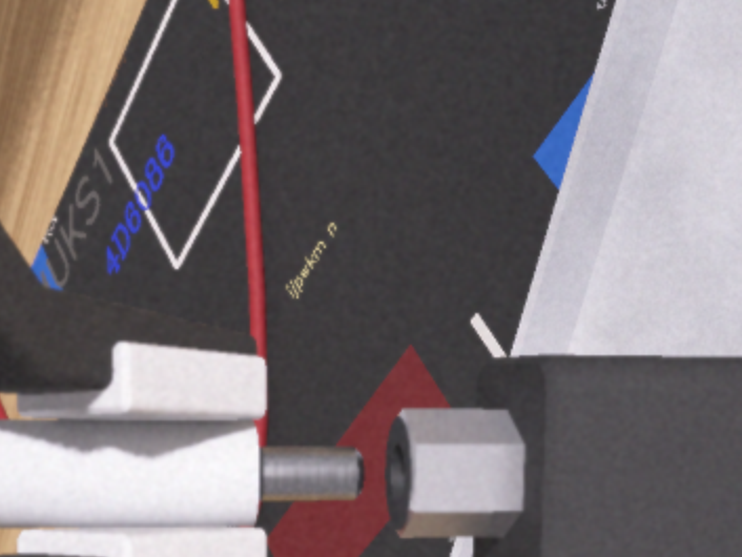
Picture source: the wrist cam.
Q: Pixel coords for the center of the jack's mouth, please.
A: [398, 473]
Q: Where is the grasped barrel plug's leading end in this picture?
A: [360, 473]
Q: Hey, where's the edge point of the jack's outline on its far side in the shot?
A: [391, 473]
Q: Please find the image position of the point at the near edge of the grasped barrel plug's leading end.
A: [364, 473]
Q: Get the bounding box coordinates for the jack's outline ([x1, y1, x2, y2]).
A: [391, 444, 405, 503]
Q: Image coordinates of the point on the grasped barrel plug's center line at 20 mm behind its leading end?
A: [162, 473]
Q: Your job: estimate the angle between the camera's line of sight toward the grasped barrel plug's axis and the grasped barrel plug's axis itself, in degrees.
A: 79°
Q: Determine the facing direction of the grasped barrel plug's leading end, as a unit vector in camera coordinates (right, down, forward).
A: [0.99, 0.00, 0.13]
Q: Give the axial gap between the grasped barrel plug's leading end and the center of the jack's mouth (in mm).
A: 3.2 mm
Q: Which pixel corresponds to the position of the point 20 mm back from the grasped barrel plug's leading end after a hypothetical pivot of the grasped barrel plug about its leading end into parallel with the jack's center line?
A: [162, 473]
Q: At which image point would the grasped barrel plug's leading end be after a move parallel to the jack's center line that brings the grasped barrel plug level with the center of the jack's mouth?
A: [391, 473]
